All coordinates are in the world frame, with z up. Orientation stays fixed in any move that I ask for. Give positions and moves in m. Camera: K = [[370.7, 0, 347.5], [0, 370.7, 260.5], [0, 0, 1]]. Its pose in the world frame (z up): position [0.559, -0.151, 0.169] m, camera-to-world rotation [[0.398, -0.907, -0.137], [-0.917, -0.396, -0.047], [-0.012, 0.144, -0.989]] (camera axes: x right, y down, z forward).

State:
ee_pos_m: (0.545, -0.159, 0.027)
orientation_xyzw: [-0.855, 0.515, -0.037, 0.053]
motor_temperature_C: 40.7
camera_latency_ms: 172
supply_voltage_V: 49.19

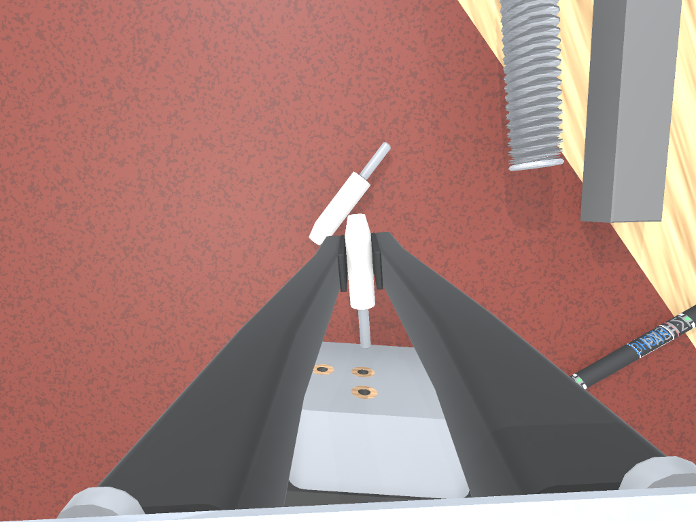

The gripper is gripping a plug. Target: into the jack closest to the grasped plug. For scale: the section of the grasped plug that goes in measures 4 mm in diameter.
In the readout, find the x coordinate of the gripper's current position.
0.545 m

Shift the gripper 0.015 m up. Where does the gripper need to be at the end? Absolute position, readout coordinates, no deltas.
(0.545, -0.159, 0.042)
